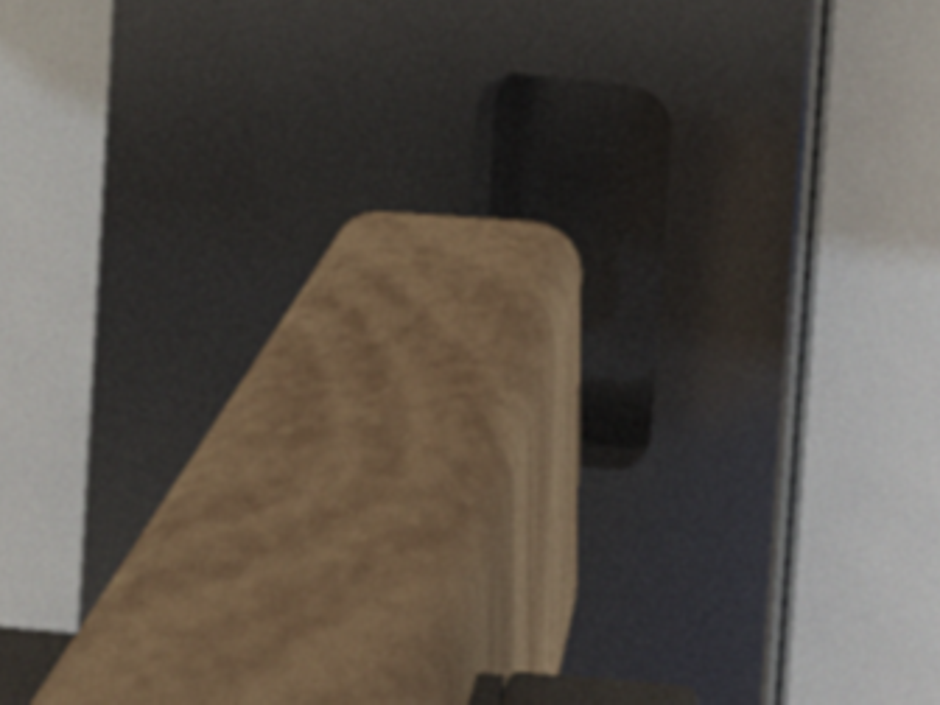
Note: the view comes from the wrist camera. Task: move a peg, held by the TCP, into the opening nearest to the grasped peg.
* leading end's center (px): (458, 427)
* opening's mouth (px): (562, 270)
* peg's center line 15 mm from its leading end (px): (383, 618)
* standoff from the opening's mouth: 19 mm
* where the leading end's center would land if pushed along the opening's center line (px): (560, 326)

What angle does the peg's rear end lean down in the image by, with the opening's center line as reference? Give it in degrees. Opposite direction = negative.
13

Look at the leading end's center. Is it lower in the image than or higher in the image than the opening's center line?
lower

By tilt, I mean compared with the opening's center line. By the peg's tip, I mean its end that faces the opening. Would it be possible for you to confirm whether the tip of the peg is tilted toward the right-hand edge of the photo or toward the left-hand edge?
It is tilted toward the left-hand edge.

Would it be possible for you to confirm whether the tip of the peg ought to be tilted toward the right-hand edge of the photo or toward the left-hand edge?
It ought to be tilted toward the right-hand edge.

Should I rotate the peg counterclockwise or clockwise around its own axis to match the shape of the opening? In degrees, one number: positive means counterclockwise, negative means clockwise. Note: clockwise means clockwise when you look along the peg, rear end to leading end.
0

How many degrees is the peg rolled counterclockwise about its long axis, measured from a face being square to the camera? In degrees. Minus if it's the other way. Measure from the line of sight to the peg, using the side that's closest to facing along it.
19
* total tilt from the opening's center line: 16 degrees
